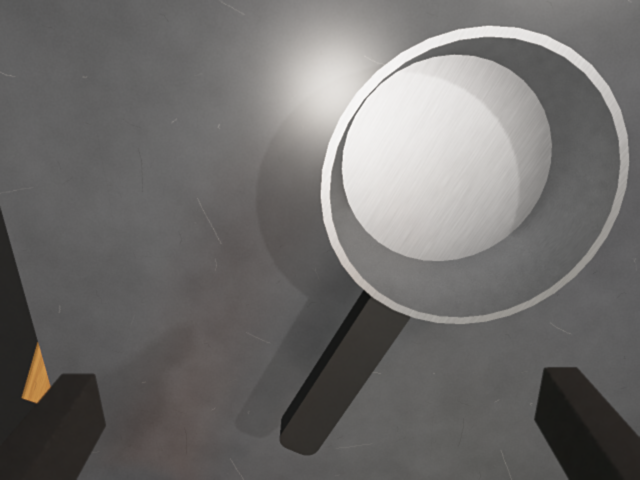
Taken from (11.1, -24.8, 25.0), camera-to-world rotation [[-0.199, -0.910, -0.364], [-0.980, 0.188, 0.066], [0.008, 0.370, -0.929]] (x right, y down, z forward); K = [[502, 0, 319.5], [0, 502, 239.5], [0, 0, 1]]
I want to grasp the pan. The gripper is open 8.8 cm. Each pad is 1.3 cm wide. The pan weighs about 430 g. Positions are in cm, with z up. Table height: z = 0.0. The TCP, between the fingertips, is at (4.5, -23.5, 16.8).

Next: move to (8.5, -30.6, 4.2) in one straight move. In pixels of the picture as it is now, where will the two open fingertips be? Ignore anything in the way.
(360, 78) and (582, 76)

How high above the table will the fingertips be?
4.2 cm

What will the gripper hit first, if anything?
The pan

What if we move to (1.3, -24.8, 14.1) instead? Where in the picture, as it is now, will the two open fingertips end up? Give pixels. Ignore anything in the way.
(224, 420) and (547, 415)

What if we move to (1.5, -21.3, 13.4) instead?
(109, 416) and (414, 412)

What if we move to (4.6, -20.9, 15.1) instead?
(23, 366) and (396, 362)

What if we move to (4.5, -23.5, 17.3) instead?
(90, 417) and (549, 411)

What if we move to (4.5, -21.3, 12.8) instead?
(79, 318) and (396, 314)

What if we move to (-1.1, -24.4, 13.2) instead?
(239, 463) and (525, 459)

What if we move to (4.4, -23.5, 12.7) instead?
(160, 305) and (478, 301)

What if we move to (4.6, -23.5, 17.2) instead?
(90, 412) and (547, 406)
